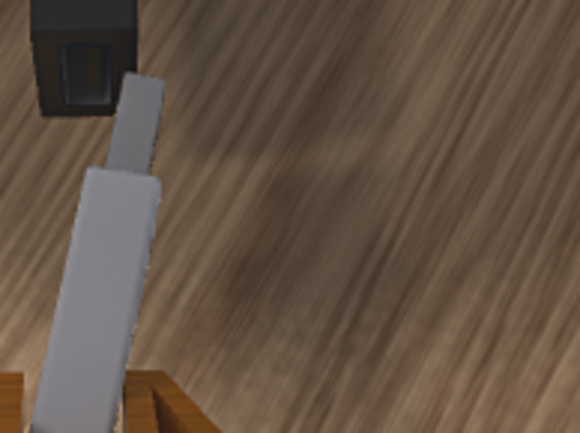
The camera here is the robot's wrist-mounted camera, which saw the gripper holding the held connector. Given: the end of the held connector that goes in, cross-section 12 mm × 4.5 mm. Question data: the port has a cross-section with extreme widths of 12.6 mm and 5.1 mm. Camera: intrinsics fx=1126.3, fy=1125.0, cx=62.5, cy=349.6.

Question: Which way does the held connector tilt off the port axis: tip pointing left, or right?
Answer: Right
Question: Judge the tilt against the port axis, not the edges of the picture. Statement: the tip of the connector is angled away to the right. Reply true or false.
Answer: true
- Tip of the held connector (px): (142, 102)
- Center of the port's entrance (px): (86, 76)
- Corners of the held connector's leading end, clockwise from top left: (124, 70), (167, 77), (159, 132), (120, 125)
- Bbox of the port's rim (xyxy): [60, 44, 109, 105]
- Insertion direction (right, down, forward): [-0.01, -0.96, 0.29]
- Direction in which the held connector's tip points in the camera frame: [0.20, -0.94, 0.28]
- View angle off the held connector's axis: 61 degrees
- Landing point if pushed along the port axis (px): (142, 76)
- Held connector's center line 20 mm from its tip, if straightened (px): (147, 274)
